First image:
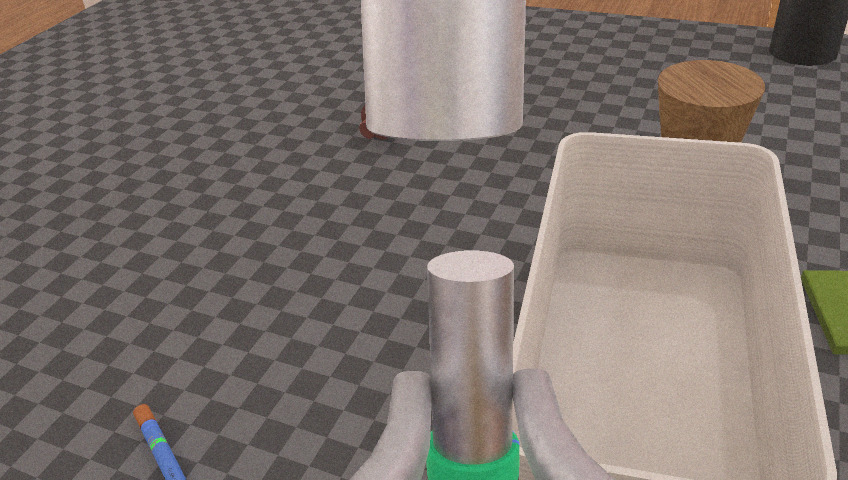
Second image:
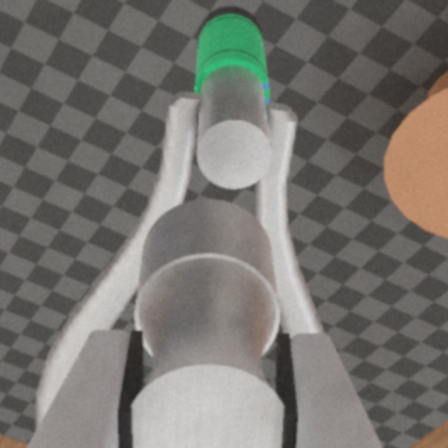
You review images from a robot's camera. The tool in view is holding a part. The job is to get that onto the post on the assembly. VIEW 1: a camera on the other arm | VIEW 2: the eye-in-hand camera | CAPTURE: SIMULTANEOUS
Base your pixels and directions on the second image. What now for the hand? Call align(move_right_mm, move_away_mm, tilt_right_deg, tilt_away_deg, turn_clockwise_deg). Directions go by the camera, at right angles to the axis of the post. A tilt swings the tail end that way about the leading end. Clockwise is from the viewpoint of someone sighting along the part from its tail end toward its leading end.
align(5.2, -8.7, -1, 0, 0)
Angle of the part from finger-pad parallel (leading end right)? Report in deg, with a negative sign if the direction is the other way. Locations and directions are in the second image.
-1
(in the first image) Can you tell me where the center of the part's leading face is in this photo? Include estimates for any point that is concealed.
[444, 125]
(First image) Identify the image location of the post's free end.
[470, 265]
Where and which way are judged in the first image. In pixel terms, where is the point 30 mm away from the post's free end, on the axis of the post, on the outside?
[468, 89]
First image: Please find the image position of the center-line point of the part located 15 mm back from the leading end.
[443, 21]
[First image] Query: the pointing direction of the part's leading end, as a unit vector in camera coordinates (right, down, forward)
[0.02, 0.94, 0.33]
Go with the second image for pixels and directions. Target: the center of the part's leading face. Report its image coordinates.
[207, 256]
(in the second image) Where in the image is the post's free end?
[234, 154]
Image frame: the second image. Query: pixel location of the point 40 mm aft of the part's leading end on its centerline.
[207, 396]
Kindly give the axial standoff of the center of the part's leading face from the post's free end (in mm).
26.0 mm
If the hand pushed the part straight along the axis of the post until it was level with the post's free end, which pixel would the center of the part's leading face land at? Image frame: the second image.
[208, 194]
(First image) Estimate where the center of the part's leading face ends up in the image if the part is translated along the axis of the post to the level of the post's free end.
[447, 286]
